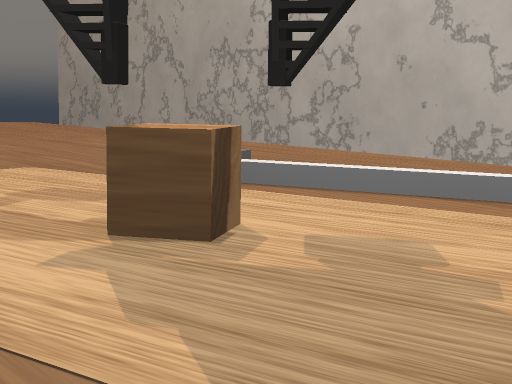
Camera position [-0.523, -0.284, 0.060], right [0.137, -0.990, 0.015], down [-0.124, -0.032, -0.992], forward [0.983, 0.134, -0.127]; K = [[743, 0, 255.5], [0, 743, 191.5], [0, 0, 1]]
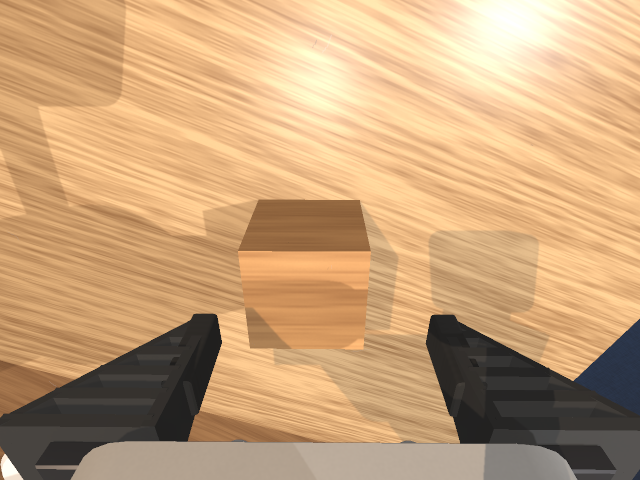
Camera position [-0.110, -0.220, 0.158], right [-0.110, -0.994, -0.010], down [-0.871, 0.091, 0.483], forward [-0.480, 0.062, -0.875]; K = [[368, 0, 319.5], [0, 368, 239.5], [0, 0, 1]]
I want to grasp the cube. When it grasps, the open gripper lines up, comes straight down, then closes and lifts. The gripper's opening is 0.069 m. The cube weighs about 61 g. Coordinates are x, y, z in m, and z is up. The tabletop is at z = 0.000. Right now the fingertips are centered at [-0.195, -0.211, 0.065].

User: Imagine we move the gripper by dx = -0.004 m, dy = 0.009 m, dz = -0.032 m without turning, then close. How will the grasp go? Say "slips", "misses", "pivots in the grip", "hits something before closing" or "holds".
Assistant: holds

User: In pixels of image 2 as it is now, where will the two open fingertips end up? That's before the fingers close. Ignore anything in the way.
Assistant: [219, 284] and [386, 285]

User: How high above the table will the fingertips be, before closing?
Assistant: 0.033 m
